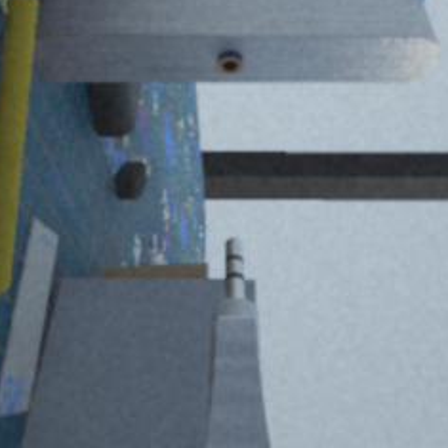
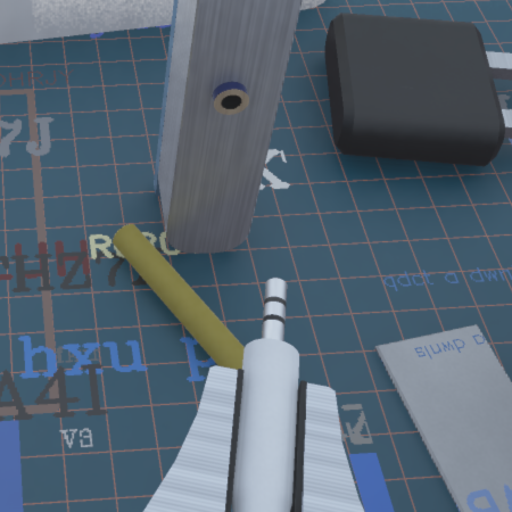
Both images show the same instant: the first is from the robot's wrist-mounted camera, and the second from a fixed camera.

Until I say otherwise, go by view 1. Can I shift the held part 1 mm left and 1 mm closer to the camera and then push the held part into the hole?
No. Swing the held part's rear end 14° farther from the camera, pivoting on its tip. Then make that move, and push it straight in.
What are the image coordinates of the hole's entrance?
(230, 66)
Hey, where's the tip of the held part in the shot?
(234, 240)
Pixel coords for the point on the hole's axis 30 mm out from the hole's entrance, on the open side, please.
(230, 176)
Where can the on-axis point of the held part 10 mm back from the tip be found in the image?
(234, 289)
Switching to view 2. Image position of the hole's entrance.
(231, 102)
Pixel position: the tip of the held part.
(276, 282)
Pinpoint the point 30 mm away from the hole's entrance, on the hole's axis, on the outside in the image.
(258, 222)
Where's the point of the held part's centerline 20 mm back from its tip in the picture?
(269, 387)
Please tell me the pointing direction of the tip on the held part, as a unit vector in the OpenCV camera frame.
[0.21, -0.69, 0.69]
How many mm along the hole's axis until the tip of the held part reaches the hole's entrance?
43 mm
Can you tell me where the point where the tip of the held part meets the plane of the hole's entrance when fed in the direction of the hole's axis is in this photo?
(234, 99)
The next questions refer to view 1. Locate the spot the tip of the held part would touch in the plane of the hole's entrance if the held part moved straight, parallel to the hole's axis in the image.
(233, 67)
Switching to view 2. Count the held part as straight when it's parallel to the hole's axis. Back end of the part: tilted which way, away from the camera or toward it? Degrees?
Toward the camera, 4°
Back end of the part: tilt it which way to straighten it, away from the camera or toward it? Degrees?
Away from the camera, 4°
